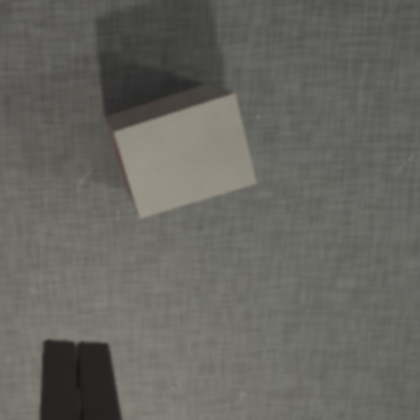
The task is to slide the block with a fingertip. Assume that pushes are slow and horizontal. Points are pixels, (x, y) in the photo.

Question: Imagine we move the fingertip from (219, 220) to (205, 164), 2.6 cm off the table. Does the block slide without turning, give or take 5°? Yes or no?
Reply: No
